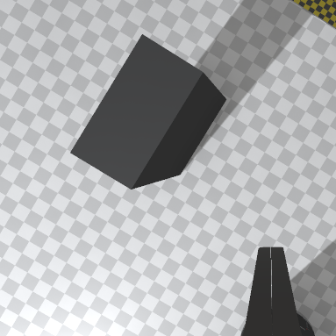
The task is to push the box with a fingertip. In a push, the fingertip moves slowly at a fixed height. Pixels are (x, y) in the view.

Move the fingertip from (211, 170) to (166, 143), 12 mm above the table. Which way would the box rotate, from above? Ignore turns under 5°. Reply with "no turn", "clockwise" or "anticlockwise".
clockwise
